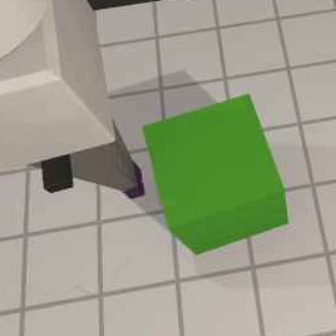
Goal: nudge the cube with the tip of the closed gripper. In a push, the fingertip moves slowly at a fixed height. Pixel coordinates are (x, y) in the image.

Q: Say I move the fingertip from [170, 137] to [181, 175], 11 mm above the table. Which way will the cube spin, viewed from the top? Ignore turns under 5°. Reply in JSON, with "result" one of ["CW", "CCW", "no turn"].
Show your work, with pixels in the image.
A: In the image, it goes mostly down.
The center of mass is at [221, 178]. Projected to the push's height, it's at [226, 190].
The push's line passes left of the center of mass.
Pushing down, left of the center of mass, turns it counterclockwise.
Answer: {"result": "CCW"}
